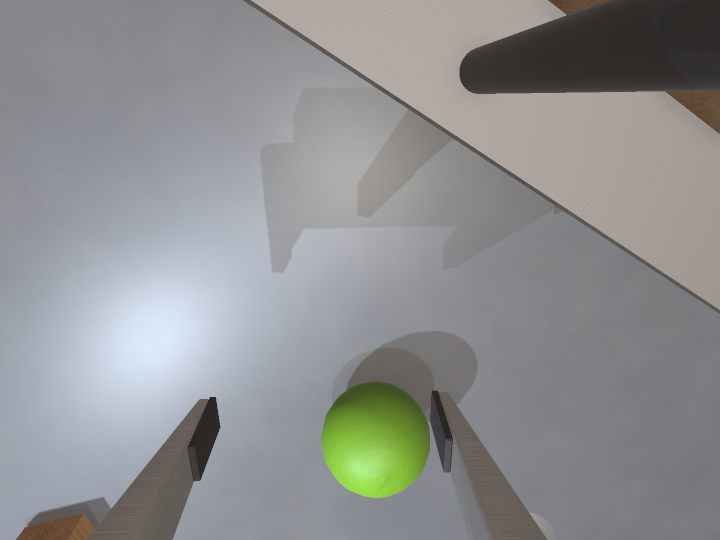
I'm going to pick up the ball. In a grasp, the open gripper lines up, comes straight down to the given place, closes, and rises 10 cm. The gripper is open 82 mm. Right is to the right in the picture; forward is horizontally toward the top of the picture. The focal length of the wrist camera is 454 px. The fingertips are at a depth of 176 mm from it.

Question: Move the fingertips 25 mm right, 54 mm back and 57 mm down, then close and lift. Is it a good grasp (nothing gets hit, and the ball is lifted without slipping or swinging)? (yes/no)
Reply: yes
